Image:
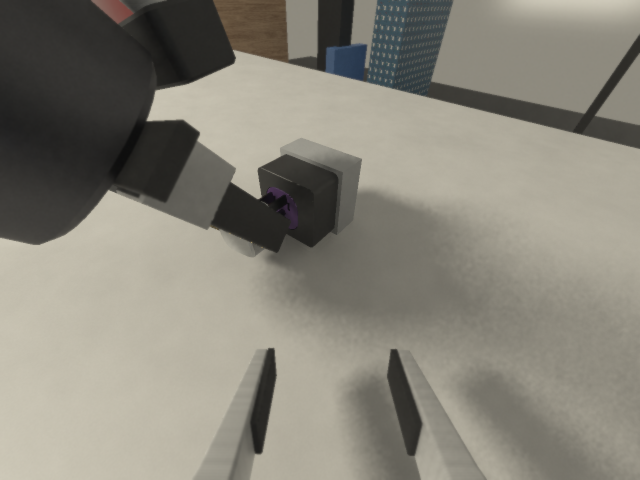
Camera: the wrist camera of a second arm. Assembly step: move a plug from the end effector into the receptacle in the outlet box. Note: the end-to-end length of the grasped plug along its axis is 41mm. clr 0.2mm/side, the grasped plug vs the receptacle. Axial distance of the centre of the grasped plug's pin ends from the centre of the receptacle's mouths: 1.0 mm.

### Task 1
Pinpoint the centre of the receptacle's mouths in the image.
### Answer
(282, 209)

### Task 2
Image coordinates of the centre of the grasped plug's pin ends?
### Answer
(281, 204)

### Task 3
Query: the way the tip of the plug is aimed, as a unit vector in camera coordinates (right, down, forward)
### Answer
[0.60, -0.54, 0.59]

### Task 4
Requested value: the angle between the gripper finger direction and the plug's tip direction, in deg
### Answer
53°

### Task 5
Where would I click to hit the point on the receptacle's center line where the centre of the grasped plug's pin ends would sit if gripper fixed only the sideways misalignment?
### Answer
(281, 209)

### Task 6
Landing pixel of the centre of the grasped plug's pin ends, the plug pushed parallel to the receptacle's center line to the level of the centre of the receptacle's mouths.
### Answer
(282, 203)

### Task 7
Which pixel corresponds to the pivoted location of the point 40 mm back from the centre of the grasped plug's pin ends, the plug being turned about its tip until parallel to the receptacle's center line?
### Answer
(234, 235)

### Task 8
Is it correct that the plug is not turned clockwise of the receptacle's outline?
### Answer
Yes

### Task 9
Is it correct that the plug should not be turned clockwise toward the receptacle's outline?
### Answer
No

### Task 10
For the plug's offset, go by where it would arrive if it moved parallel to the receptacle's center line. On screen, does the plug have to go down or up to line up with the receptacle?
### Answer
Down

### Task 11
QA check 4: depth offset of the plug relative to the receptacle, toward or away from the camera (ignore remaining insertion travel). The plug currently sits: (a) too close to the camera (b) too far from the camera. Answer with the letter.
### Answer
a

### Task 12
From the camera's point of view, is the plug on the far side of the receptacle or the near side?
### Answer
The near side

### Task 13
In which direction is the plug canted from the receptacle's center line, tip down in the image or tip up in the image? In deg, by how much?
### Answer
0°
